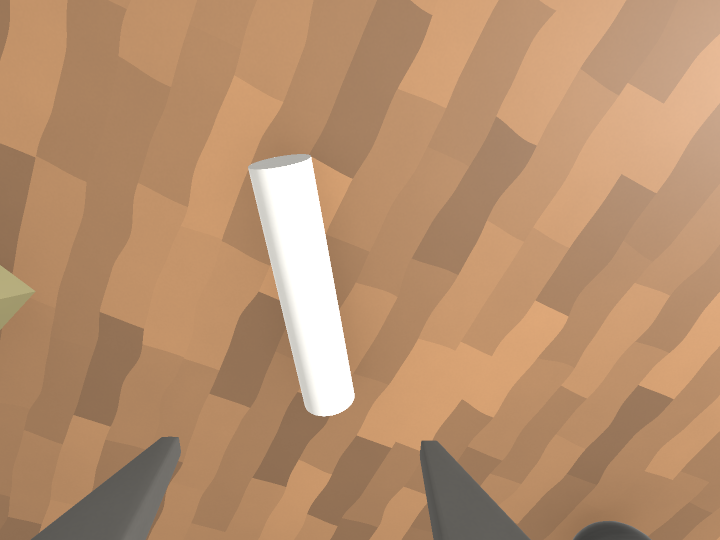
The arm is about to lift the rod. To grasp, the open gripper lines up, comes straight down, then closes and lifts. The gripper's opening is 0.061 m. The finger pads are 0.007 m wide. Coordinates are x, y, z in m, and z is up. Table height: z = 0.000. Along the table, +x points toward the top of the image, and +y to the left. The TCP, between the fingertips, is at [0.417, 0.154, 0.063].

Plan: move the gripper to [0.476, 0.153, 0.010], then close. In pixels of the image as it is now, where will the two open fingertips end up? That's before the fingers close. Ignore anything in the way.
[209, 169] and [408, 175]

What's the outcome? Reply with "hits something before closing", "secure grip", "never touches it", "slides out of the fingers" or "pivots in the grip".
secure grip

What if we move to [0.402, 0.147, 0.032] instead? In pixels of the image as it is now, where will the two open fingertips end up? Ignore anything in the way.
[241, 410] and [427, 413]

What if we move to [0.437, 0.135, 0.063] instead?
[245, 379] and [500, 384]

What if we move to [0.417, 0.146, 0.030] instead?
[238, 367] and [429, 371]
